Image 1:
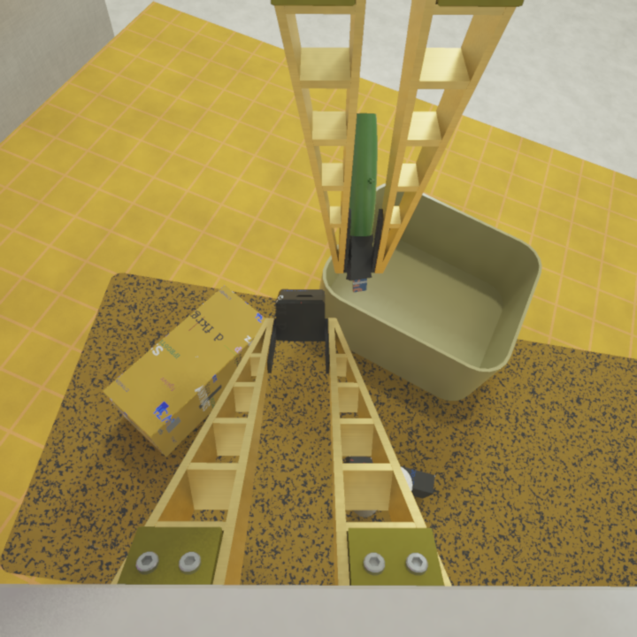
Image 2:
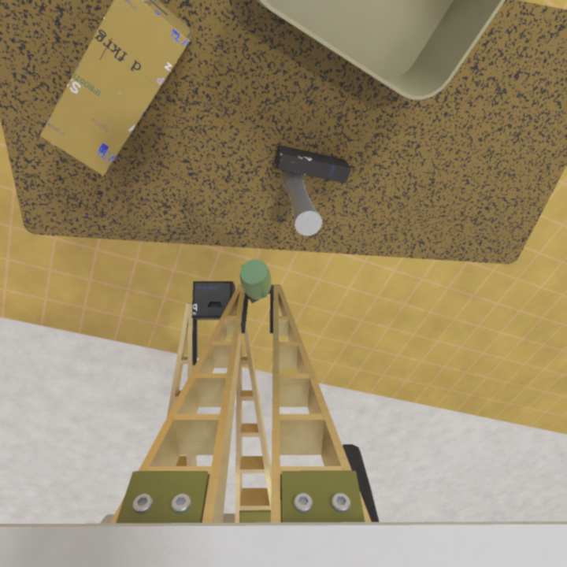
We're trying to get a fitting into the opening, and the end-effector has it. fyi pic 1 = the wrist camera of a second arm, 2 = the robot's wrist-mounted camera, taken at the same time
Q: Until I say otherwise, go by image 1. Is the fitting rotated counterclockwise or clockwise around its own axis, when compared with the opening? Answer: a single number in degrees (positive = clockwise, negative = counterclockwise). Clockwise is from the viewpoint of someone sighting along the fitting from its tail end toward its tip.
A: -30.6
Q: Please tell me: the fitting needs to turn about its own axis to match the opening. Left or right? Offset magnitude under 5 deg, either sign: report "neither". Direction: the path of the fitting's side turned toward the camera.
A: left
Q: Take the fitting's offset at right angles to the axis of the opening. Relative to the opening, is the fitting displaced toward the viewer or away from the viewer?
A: Away from the viewer
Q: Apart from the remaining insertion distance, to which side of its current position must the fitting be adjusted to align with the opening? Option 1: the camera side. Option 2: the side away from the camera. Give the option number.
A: 1
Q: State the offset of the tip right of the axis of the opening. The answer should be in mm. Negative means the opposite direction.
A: +20.5
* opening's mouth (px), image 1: (304, 295)
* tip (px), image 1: (358, 290)
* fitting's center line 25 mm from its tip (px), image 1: (360, 225)
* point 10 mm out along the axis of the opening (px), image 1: (304, 270)
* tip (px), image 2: (260, 296)
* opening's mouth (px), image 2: (215, 304)
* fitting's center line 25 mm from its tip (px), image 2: (258, 288)
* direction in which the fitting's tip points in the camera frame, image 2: [-0.02, 0.15, 0.99]
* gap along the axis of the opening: 1.1 mm
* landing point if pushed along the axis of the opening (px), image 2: (260, 296)
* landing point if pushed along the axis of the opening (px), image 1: (358, 293)
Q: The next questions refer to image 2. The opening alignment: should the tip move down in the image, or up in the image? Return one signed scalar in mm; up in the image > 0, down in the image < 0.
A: -3.6
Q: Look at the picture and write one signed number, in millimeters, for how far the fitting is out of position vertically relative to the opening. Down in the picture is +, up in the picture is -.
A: -3.6 mm
